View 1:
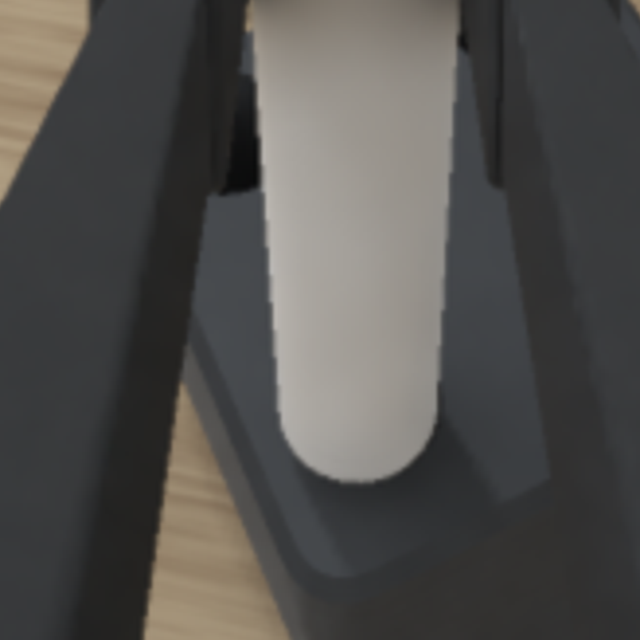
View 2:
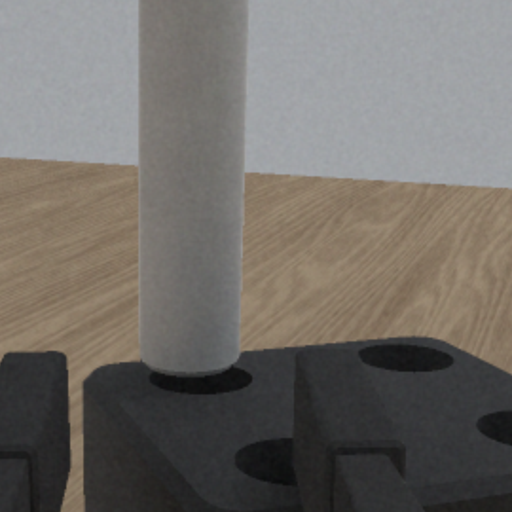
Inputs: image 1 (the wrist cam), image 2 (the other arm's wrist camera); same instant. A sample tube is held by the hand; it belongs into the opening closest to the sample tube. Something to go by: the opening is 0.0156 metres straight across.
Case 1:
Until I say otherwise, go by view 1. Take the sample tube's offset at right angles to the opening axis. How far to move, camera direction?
2 mm away from the camera.

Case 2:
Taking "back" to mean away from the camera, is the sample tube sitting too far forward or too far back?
too far forward

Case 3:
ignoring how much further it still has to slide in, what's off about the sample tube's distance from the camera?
it's too close

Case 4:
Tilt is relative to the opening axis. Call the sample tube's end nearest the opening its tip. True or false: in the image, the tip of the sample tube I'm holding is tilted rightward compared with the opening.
False
